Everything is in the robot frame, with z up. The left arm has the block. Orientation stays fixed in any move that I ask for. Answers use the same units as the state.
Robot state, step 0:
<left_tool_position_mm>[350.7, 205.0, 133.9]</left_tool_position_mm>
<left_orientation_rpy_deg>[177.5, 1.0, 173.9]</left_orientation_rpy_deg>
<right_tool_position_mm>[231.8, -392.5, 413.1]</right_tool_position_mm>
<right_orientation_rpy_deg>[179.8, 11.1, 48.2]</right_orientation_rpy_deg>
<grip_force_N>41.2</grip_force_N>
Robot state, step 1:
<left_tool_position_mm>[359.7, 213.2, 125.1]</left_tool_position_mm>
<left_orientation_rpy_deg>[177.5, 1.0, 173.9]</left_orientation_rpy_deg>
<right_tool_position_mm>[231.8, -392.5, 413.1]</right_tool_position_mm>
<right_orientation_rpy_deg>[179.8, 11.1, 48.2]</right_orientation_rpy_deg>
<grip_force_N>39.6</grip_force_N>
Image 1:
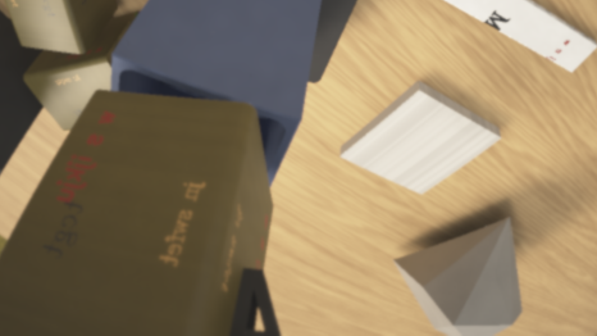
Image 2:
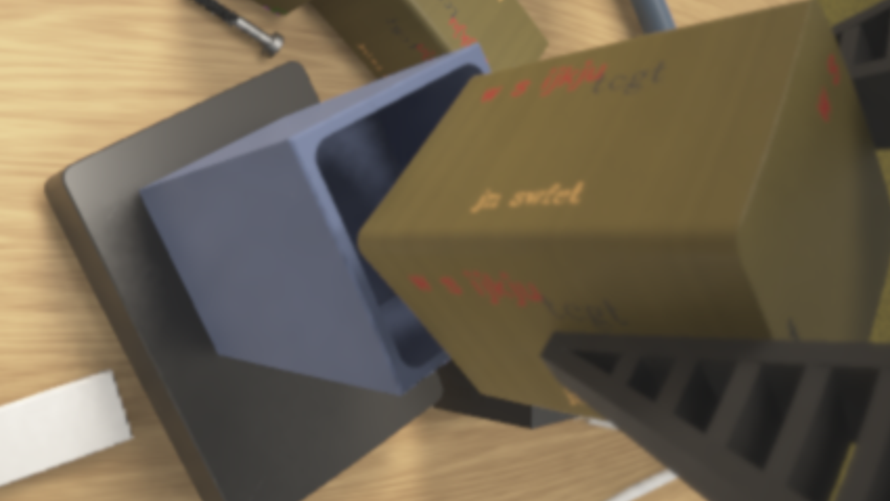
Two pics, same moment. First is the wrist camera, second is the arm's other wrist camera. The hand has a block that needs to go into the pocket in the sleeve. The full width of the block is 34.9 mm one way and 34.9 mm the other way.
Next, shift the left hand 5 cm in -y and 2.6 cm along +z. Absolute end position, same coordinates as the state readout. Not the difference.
[359.7, 163.2, 151.1]

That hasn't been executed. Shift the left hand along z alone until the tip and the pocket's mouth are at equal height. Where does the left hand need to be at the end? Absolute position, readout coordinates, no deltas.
[359.7, 213.2, 118.7]
